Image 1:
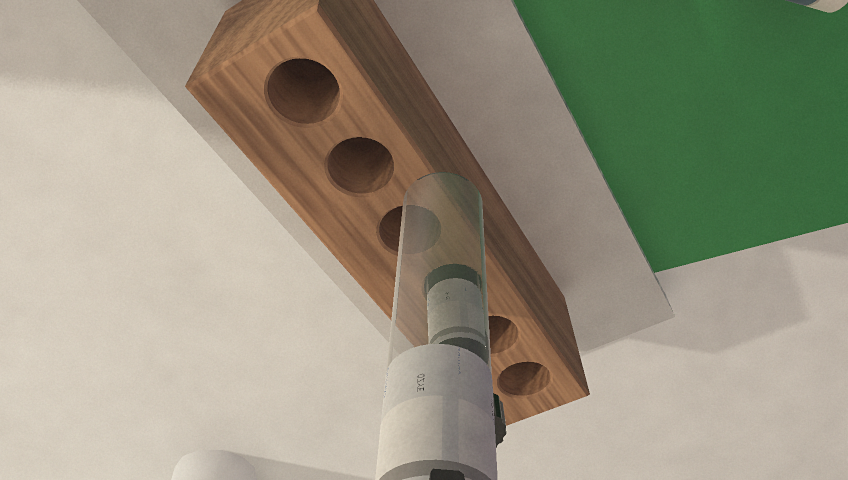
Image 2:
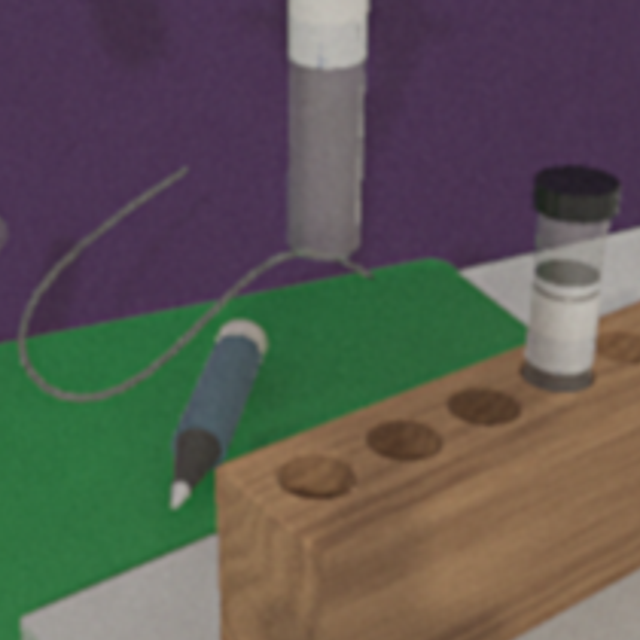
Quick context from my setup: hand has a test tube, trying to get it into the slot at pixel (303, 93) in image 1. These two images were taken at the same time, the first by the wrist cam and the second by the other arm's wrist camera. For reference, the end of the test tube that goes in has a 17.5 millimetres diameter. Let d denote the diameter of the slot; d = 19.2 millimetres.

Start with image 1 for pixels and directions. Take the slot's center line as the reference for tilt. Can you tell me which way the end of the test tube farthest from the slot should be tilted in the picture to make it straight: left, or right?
Right

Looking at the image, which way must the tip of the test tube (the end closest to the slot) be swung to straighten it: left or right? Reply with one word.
left

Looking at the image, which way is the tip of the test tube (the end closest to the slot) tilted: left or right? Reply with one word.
right

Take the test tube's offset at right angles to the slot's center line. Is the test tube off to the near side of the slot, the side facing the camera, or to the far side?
far

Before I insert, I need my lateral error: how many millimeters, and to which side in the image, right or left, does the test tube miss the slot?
35.5 mm, right
